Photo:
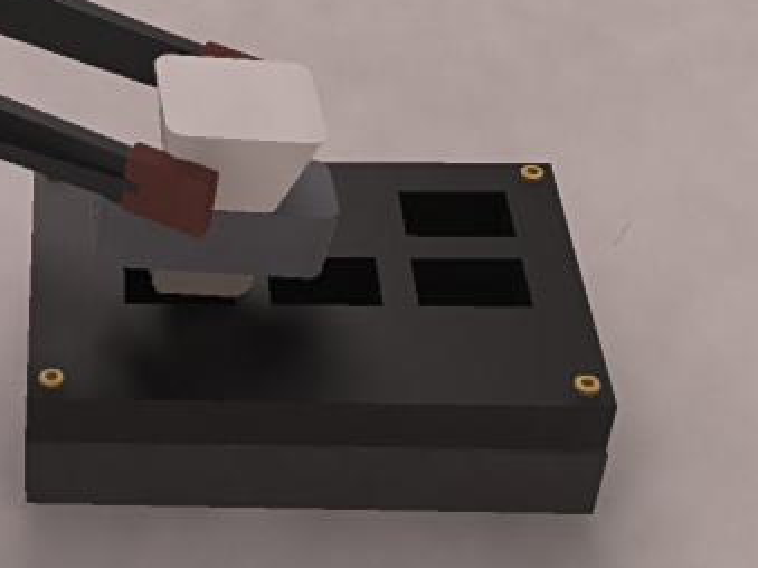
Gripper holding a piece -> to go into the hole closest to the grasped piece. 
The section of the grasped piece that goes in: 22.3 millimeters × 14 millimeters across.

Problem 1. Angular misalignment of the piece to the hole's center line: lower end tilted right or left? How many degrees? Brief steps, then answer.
Lower end at [195, 277]
50 mm back along its center line: [238, 104]
If it were straight, that would be at [205, 100]
The difference has a component of 32.6 px right
At about 4.75 px/mm, that's 32.6 / 4.75 = 6.9 mm
Its back end leans asin(6.9 / 50) = 8° that way, so its lower end points left
Answer: 8 degrees left

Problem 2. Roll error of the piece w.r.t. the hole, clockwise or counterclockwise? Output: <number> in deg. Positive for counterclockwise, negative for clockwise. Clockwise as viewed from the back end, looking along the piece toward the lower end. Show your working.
Across its lower end, its midline runs from [155, 275] to [234, 279]
Matched to the hole, that would run from [154, 272] to [235, 281]
So it's rolled about 5° counterclockwise
Answer: +5

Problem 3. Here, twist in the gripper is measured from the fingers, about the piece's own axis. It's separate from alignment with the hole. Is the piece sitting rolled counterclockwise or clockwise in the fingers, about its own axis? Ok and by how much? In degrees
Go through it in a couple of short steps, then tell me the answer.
Across its lower end, its midline runs from [155, 275] to [234, 279]
Square in the fingers, that would run from [158, 262] to [232, 292]
So it's rolled about 30° counterclockwise
Answer: 30 degrees counterclockwise

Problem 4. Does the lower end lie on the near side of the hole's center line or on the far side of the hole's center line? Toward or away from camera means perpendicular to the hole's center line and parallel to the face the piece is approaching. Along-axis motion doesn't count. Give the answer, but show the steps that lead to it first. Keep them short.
Lower end at [195, 277], hole at [178, 279]
Gap along the axis ≈ 4.0 mm
Pushed straight in, it lands at [194, 290]
Its miss has a component of 9.7 px to the near side
Scale that way ≈ 2.82 px/mm
Offset = 9.7 / 2.82 = 3.4 mm
Answer: near side

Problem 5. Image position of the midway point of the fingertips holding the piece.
[245, 152]

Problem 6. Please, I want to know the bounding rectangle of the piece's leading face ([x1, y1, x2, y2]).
[152, 258, 238, 296]

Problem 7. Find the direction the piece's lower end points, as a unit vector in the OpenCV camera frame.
[-0.07, 0.73, 0.68]

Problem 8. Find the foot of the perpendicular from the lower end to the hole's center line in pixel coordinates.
[179, 266]

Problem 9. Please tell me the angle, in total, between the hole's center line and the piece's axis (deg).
8
